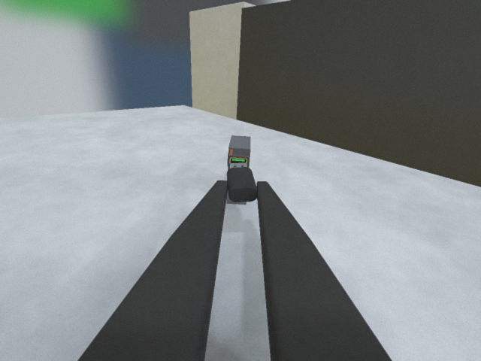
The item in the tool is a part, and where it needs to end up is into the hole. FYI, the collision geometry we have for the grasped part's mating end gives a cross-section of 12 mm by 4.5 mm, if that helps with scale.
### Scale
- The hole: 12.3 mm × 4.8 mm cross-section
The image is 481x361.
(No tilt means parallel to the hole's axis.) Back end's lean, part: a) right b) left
a
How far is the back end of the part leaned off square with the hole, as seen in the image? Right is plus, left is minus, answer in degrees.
7.5°
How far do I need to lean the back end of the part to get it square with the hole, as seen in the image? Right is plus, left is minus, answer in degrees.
-7.5°
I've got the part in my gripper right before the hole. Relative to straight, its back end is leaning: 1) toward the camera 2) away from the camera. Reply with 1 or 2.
2
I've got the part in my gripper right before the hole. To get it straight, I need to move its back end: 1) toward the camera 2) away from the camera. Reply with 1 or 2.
1
